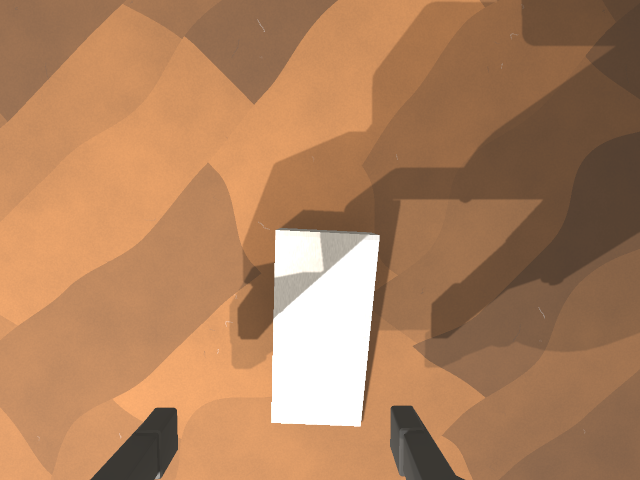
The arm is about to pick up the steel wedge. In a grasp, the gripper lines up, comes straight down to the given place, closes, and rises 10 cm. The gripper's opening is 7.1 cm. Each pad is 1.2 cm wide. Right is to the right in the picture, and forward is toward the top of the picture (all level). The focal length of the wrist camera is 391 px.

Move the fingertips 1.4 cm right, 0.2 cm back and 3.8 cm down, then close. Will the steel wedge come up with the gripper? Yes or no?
Yes

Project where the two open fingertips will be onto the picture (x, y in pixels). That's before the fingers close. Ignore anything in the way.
(242, 385) and (405, 384)

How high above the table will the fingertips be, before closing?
0.5 cm
